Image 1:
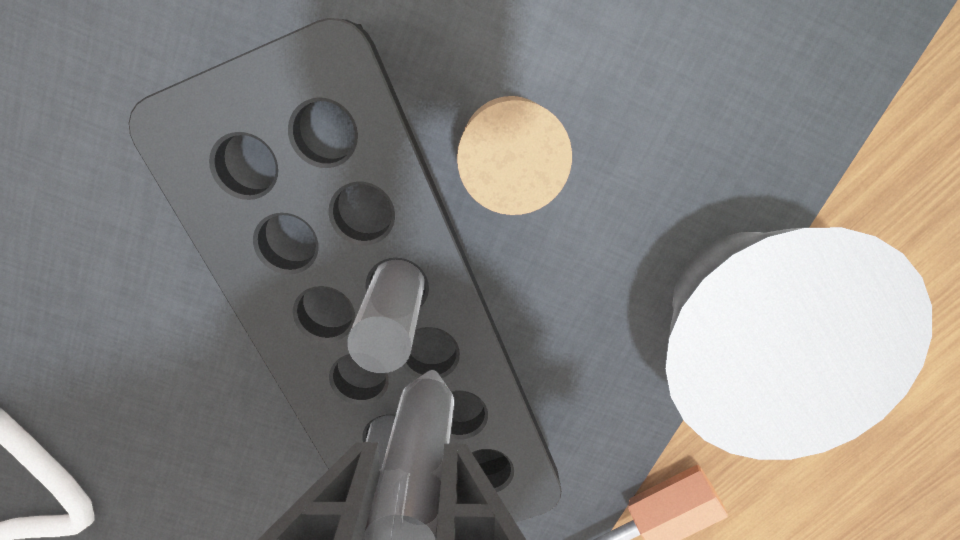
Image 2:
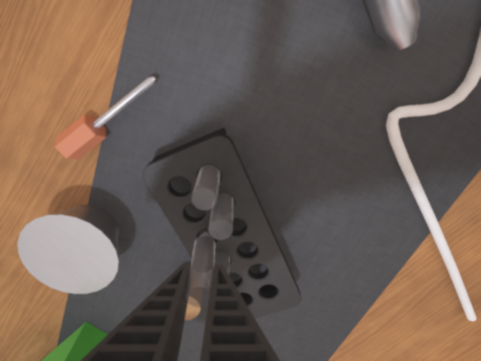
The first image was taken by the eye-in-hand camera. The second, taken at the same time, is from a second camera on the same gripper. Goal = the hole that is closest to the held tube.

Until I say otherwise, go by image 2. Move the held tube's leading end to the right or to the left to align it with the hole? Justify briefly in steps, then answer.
Tip at (205, 234), hole at (207, 238)
Gap along the axis ≈ 2.3 mm
Pushed straight in, it lands at (206, 231)
Its miss has a component of 2.6 px to the left
Scale that way ≈ 1.62 px/mm
Offset = 2.6 / 1.62 = 1.6 mm
=> right
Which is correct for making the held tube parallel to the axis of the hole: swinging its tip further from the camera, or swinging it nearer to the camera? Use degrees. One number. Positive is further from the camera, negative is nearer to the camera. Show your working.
If it were straight, the held tube would be seen about 35° from end-on
It's seen about 34° from end-on
Its back end leans 35 - 34 = 1° nearer to the camera, so its tip points further from the camera
=> -1
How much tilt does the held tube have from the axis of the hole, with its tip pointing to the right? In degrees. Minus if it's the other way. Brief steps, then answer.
Tip at (205, 234)
50 mm back along its center line: (199, 295)
If it were straight, that would be at (195, 297)
The difference has a component of 4.0 px to the right
At about 2.2 px/mm, that's 4.0 / 2.2 = 1.8 mm
Its back end leans asin(1.8 / 50) = 2° that way, so its tip points to the left
=> -2
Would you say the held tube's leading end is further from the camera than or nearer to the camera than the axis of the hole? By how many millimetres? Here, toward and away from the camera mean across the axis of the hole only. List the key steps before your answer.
Image 2: tip at (205, 234), hole at (207, 238)
Image 1: tip at (432, 375), hole at (429, 354)
Let g be the gap along the axis, d the offset away from image 2's camera, and s the offset to the right in image 2
s ≈ -1.6 mm
In image 2 it looks -2.2 mm out along the axis: 0.58 g + 0.81 d + 0.01 s = -2.2
In image 1 it looks 5.0 mm out along the axis: 0.49 g - 0.87 d - 0.04 s = 5.0
Solving: g = 2.3 mm, d = -4.4 mm
=> nearer, 4.4 mm
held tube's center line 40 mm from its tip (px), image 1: (409, 494)
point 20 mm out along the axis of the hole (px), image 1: (422, 400)
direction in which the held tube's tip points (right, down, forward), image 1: [0.03, -0.38, 0.93]
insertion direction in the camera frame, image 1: [-0.01, -0.36, 0.93]
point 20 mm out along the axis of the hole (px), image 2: (204, 259)
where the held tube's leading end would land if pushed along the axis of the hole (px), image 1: (433, 370)
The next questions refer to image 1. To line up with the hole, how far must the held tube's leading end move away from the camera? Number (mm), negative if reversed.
-4.4
